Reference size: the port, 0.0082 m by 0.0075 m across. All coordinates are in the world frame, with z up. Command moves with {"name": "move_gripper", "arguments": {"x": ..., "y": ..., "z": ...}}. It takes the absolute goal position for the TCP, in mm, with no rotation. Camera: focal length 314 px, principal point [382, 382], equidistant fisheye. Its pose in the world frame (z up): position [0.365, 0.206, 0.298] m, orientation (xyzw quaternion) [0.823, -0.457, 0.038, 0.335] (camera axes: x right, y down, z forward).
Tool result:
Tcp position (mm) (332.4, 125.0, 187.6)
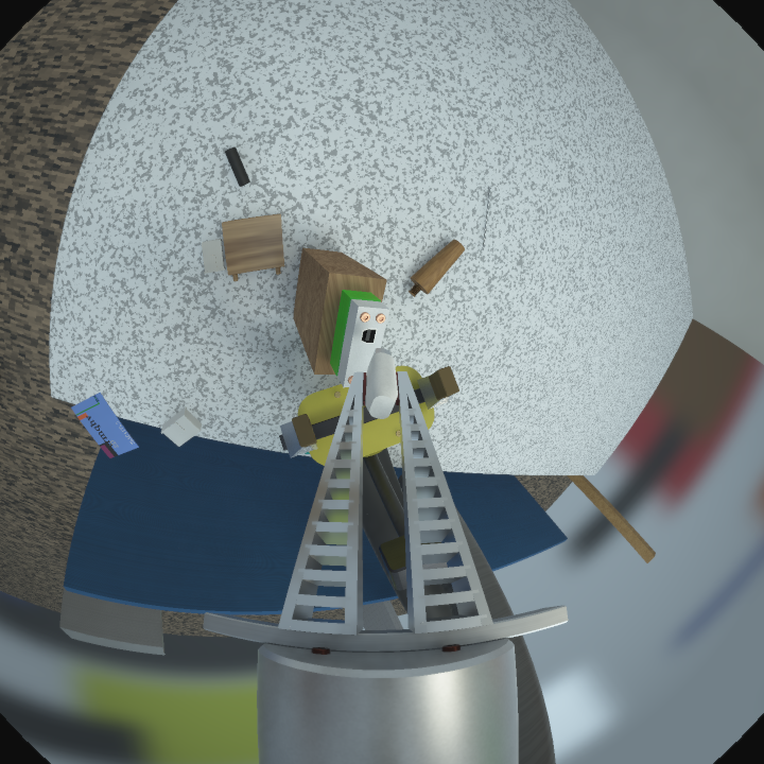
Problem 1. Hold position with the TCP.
{"name": "move_gripper", "arguments": {"x": 332.4, "y": 125.0, "z": 187.6}}
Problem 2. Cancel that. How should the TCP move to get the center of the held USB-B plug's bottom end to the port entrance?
{"name": "move_gripper", "arguments": {"x": 333.9, "y": 124.5, "z": 166.0}}
